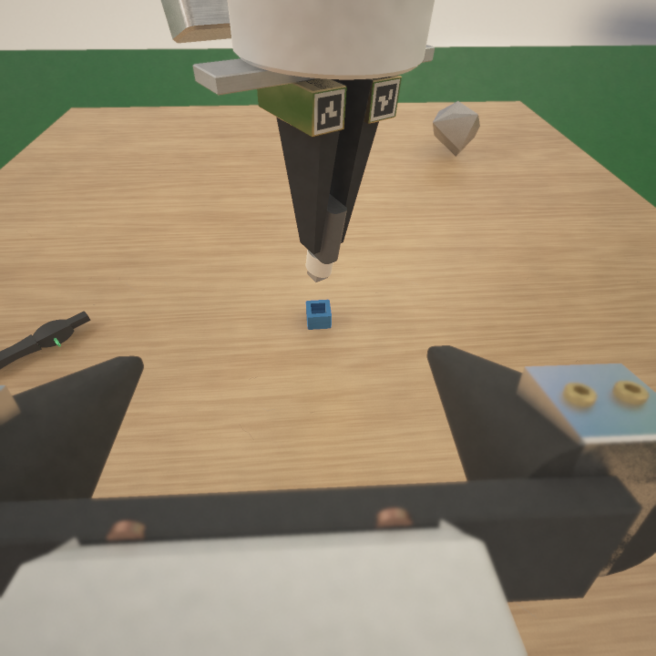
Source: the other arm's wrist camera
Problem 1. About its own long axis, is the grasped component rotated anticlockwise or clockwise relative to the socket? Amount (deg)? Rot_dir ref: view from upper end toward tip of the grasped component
Anticlockwise, 32°
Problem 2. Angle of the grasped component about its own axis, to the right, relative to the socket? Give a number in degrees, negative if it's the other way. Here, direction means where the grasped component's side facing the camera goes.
32
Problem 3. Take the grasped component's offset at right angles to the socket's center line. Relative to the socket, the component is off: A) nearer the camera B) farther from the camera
B
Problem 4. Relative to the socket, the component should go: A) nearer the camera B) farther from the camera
A
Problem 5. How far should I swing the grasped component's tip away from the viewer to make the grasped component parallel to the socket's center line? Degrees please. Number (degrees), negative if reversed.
-2
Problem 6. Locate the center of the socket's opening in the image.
(318, 308)
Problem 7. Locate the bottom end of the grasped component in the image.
(317, 276)
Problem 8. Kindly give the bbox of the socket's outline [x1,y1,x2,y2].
[310, 302, 326, 313]
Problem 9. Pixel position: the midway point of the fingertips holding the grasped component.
(321, 244)
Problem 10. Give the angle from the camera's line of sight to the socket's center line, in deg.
46°
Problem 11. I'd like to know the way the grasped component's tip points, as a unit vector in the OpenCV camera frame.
[-0.13, 0.66, 0.74]
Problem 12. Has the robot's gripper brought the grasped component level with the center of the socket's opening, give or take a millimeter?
No
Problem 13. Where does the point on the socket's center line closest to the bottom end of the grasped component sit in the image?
(318, 280)
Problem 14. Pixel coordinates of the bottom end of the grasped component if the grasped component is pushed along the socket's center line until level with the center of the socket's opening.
(317, 303)
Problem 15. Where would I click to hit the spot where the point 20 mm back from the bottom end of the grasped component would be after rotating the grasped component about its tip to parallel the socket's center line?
(317, 250)
